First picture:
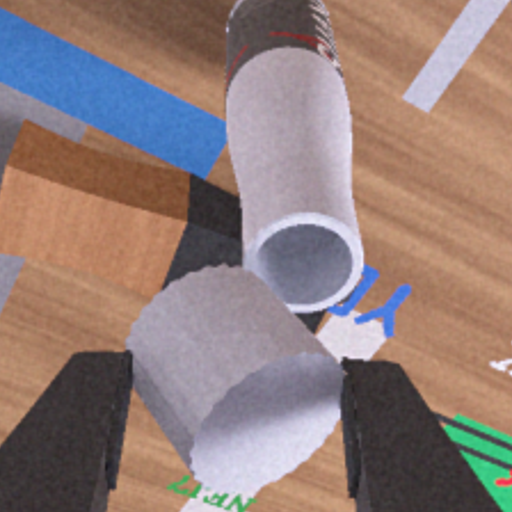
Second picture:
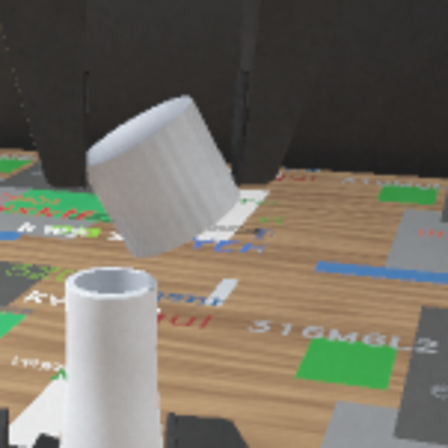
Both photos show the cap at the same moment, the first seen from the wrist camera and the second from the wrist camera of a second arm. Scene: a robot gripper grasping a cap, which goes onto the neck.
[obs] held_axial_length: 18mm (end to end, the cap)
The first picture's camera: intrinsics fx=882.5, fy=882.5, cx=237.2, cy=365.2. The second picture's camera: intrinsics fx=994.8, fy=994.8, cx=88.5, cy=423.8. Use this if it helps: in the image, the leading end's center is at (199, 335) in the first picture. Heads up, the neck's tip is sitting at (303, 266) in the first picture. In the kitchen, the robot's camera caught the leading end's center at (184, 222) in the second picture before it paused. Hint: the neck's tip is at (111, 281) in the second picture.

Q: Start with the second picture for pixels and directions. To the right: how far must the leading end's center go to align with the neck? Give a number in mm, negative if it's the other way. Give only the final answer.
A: -13

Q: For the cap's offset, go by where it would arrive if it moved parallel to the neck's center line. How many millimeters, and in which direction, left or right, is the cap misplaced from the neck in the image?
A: 13 mm, right

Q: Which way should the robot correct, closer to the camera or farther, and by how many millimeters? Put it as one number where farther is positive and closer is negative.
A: -8 mm

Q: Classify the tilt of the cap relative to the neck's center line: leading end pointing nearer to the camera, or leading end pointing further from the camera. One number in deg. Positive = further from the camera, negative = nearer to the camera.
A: 3.0

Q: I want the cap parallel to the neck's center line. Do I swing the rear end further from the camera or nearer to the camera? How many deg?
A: 3.0° further

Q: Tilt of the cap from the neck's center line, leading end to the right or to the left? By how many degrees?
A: 29.5° right

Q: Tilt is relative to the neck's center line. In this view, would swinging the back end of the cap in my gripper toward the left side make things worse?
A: Yes

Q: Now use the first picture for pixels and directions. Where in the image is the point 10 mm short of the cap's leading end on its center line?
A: (237, 383)

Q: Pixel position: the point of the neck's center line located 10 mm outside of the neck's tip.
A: (308, 311)

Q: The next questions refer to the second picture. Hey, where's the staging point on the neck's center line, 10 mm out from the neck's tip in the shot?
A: (111, 224)

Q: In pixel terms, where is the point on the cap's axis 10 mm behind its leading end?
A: (157, 173)

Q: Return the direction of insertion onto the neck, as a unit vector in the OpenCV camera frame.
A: [0.01, 0.89, 0.45]

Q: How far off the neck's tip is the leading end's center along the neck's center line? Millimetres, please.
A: 8 mm

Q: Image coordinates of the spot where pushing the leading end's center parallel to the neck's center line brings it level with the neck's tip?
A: (182, 267)

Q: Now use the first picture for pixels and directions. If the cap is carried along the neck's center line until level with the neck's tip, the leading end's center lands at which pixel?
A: (201, 297)

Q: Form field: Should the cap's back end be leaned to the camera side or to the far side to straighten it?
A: The back end should be leaned 4.6° to the camera side.

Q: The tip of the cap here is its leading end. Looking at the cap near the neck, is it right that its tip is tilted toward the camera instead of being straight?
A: Yes
